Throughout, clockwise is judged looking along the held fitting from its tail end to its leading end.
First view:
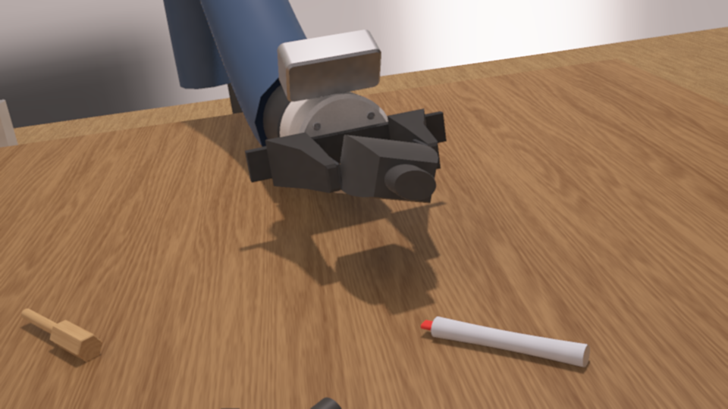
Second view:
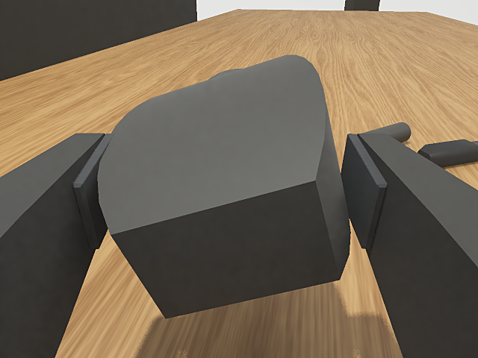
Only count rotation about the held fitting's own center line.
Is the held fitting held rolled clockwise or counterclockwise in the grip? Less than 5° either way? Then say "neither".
counterclockwise
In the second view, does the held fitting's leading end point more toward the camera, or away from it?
away
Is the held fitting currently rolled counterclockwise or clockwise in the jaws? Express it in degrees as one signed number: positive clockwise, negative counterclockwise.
-18
